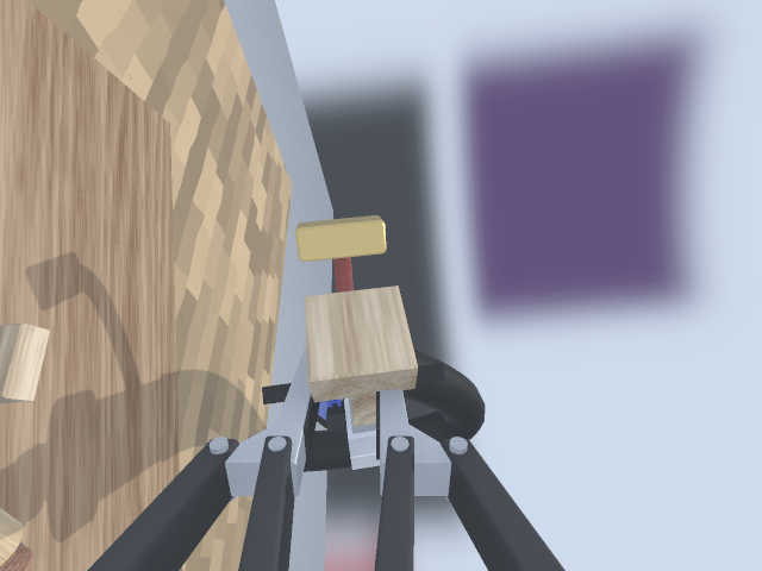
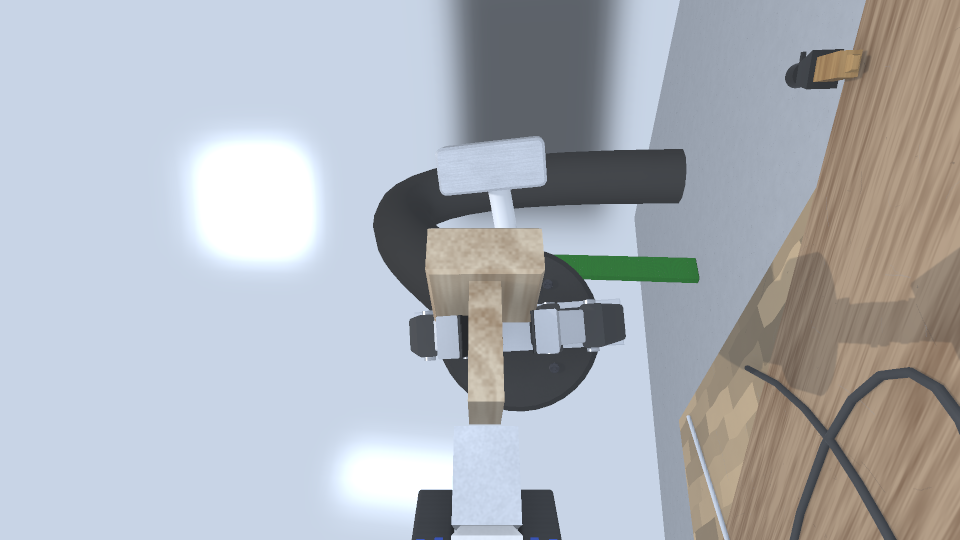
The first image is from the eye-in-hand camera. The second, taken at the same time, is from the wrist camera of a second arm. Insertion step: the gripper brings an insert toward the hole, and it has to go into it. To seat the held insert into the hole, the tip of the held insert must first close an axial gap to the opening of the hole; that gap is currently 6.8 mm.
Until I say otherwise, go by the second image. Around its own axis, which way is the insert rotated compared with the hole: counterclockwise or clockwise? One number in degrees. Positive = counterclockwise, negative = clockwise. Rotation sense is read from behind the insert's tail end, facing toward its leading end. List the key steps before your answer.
Across its leading end, its midline runs from [468, 413] to [502, 413]
Matched to the hole, that would run from [468, 413] to [502, 413]
So it's rolled about 0°
Answer: 0
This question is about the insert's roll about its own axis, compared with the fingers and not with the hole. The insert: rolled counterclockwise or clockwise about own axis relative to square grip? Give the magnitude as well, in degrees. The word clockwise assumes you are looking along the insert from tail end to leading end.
counterclockwise, 8 degrees
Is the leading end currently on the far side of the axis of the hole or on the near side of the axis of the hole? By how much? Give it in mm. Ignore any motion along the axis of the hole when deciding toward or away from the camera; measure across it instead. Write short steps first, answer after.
The second image: leading end at [485, 413], hole at [485, 439]
The first image: leading end at [361, 397], hole at [361, 402]
Let g be the gap along the axis, d the offset away from the second image's camera, and s the offset to the right in the second image
s ≈ 0.1 mm
In the second image it looks 6.5 mm out along the axis: 0.98 g - 0.21 d = 6.5
In the first image it looks 2.2 mm out along the axis: 0.42 g - 0.91 d - 0.05 s = 2.2
Solving: g = 6.8 mm, d = 0.7 mm
Answer: far side, 0.7 mm
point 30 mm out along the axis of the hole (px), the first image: [359, 366]
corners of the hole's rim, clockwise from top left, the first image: [346, 377], [370, 374], [379, 430], [352, 433]
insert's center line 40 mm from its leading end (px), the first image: [358, 343]
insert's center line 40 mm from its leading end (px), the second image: [484, 282]
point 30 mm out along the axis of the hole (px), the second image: [484, 331]
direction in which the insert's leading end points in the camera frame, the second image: [0.00, 0.86, -0.51]
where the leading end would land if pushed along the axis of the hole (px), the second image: [485, 440]
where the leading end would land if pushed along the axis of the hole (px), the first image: [361, 404]
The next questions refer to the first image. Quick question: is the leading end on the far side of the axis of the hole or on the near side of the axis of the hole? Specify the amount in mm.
near side, 0.7 mm
